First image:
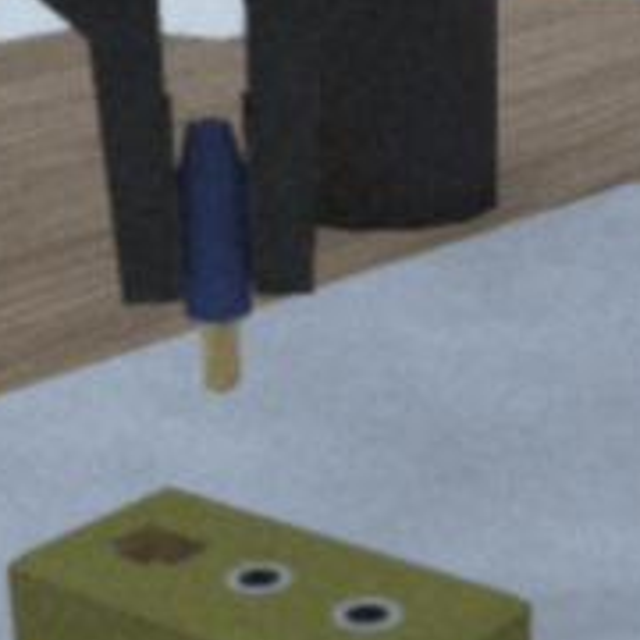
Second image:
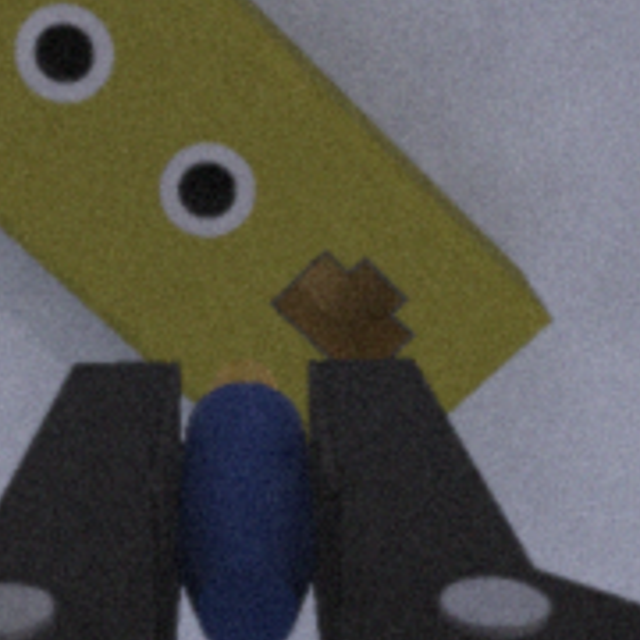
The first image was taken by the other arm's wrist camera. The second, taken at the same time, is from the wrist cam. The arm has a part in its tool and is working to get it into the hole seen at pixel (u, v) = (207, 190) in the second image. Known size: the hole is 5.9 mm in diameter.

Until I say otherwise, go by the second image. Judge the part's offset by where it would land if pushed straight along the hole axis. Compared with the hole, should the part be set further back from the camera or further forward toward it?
Further forward

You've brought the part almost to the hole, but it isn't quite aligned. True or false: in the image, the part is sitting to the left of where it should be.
False
